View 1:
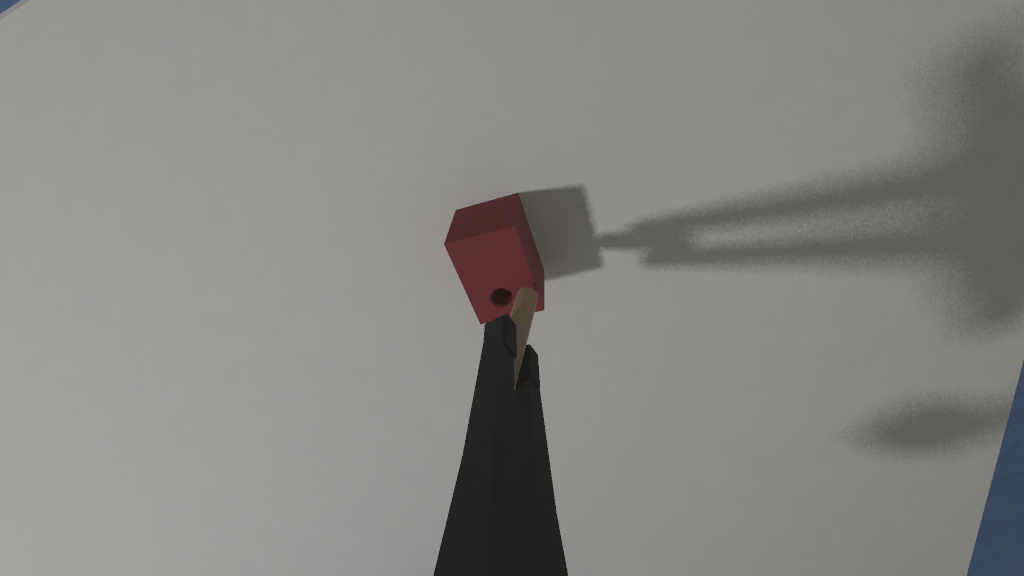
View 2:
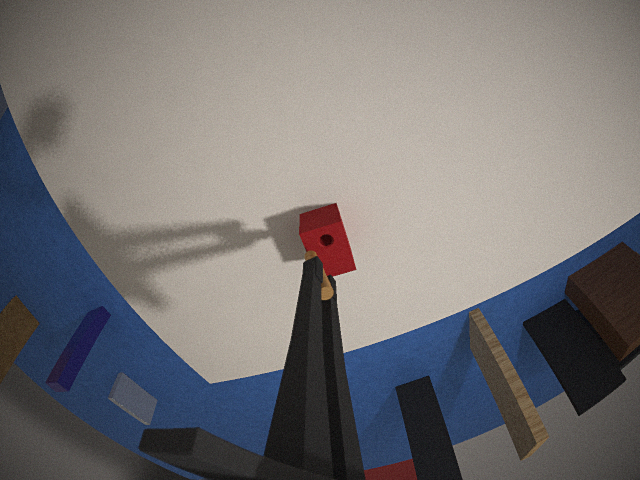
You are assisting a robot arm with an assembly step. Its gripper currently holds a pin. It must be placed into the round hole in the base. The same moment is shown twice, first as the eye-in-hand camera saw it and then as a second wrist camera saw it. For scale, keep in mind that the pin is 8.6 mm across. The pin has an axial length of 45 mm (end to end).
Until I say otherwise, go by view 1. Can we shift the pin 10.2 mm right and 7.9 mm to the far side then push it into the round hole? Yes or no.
No. That move goes the wrong way. Tilt the pin's tail end 9° right and 7° to the near side, pivoting on its tip. Shift the pin 10.2 mm left and 7.9 mm to the far side. Then slide it straight in.
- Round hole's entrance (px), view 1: (502, 298)
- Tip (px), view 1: (527, 295)
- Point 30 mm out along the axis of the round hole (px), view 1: (496, 346)
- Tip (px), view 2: (310, 256)
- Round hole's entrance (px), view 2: (326, 240)
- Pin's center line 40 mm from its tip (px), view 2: (323, 288)
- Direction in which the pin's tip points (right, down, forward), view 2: [-0.21, -0.39, 0.90]
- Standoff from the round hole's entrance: 7.6 mm
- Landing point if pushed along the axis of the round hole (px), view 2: (310, 250)
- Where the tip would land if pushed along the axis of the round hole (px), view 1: (528, 284)
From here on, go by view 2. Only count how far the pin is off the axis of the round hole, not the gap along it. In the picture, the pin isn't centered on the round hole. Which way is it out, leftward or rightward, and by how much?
Leftward, 11.2 mm
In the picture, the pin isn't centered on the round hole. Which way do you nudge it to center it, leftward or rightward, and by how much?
Rightward, 11.2 mm
